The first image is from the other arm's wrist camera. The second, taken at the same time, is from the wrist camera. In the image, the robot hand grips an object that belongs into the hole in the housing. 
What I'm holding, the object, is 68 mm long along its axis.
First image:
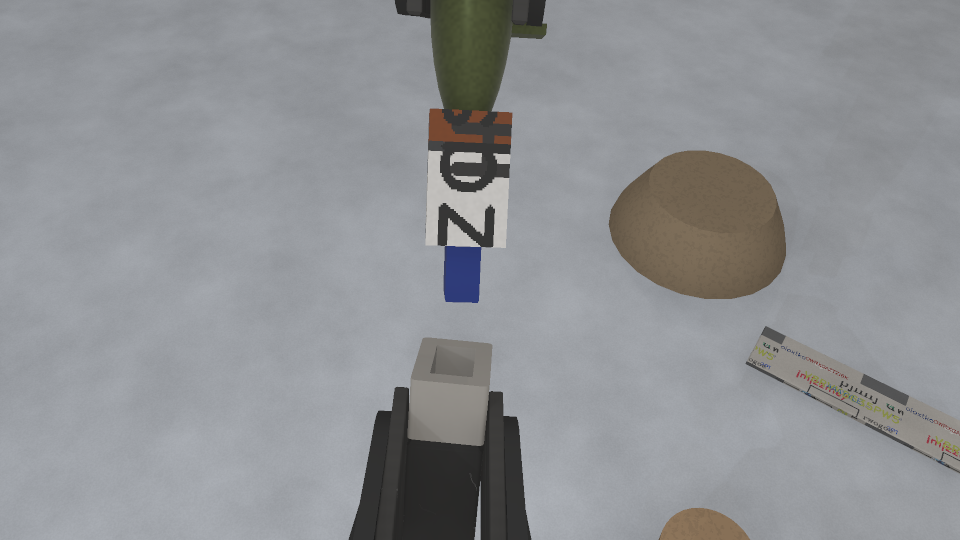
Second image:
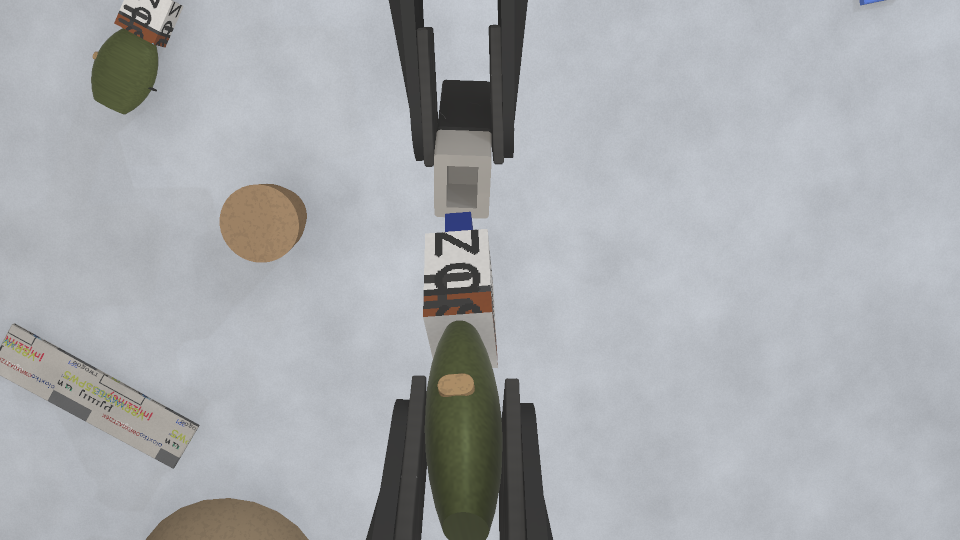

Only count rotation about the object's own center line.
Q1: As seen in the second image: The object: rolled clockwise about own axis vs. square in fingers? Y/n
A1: no
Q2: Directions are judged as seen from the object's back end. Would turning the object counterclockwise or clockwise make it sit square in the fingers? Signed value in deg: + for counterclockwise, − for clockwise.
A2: -6
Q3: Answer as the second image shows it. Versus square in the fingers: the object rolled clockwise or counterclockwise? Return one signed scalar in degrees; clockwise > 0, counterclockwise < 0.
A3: -6
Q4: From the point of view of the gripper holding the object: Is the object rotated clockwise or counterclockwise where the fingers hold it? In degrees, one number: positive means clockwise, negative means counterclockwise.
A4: -6
